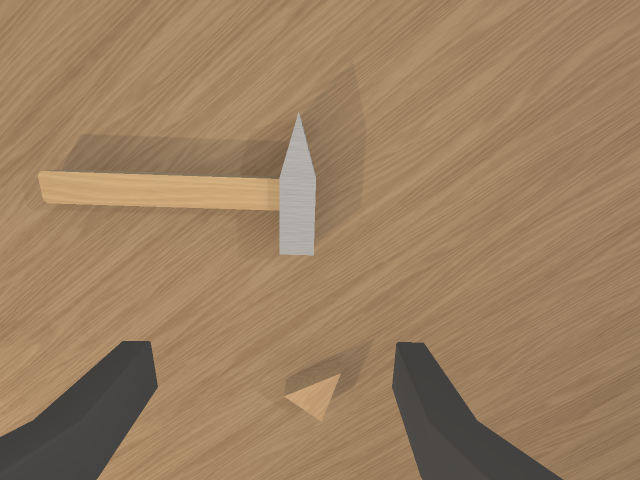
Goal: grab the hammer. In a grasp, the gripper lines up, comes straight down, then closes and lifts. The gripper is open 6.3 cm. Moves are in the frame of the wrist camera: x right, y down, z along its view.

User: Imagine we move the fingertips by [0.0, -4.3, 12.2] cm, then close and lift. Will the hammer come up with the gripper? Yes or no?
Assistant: Yes

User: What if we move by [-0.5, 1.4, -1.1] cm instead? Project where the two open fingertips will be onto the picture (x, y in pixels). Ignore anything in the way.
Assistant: [108, 447] and [384, 447]
